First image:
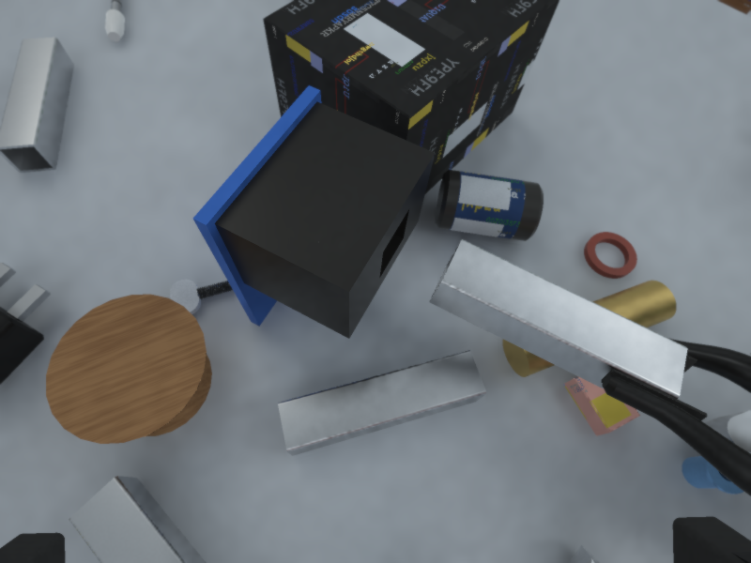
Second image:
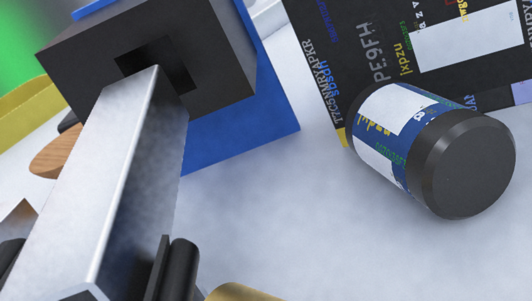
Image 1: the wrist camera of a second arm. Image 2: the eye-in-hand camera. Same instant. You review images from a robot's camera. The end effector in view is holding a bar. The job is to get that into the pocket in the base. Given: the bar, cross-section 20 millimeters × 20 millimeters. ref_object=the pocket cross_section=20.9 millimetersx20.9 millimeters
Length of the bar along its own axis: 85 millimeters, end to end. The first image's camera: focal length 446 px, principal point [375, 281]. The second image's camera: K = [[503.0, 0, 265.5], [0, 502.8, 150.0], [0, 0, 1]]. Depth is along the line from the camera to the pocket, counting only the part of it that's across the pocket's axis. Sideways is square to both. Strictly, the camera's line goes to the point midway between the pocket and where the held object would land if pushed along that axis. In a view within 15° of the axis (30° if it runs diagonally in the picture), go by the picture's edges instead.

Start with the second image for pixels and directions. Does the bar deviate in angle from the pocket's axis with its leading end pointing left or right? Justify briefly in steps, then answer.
Leading end at [146, 103]
50 mm back along its center line: [114, 204]
If it were straight, that would be at [99, 195]
The difference has a component of 18.1 px right
At about 4.63 px/mm, that's 18.1 / 4.63 = 3.9 mm
Its tail end leans asin(3.9 / 50) = 4° that way, so its leading end points left
=> Left
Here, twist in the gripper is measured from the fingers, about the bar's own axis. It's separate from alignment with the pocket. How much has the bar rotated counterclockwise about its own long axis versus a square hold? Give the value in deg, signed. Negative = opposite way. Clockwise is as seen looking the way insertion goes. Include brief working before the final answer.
Across its leading end, its midline runs from [129, 76] to [162, 129]
Square in the fingers, that would run from [142, 73] to [150, 131]
So it's rolled about 23° counterclockwise
=> 23
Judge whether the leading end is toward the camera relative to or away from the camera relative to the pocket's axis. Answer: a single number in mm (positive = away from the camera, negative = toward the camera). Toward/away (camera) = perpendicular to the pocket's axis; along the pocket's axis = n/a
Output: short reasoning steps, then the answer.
The second image: leading end at [146, 103], pocket at [156, 73]
The first image: leading end at [445, 271], pocket at [394, 244]
Let g be the gap along the axis, d the offset away from the second image's camera, and s the offset to the right in the second image
s ≈ 1.7 mm
In the second image it looks 9.4 mm out along the axis: 0.4 g + 0.92 d - 0.01 s = 9.4
In the first image it looks 21.3 mm out along the axis: 0.99 g + 0.01 d + 0.16 s = 21.3
Solving: g = 21.2 mm, d = 1.0 mm
=> 1.0
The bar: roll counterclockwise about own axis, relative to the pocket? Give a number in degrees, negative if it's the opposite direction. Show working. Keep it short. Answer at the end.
Across its leading end, its midline runs from [129, 76] to [162, 129]
Matched to the pocket, that would run from [129, 76] to [163, 128]
So it's rolled about 1° clockwise
=> -1
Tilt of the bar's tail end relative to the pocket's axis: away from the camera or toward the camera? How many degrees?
Away, 1°
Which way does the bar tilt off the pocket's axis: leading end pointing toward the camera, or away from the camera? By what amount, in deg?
Toward, 1°
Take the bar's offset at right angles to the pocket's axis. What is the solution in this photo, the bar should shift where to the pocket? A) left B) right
A
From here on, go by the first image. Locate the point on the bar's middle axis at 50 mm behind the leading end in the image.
[570, 332]
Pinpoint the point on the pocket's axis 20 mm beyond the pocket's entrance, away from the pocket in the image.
[442, 267]
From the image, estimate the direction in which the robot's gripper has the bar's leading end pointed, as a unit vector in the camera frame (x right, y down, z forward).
[-0.89, -0.45, 0.08]
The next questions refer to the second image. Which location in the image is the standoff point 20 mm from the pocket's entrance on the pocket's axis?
[143, 96]
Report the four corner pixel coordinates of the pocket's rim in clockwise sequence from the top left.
[113, 58], [167, 34], [197, 88], [145, 110]
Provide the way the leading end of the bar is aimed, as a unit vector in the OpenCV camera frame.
[-0.06, -0.53, 0.85]
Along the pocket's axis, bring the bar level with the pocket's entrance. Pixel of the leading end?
[159, 78]
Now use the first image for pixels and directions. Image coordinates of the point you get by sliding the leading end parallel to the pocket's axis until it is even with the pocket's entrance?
[393, 246]
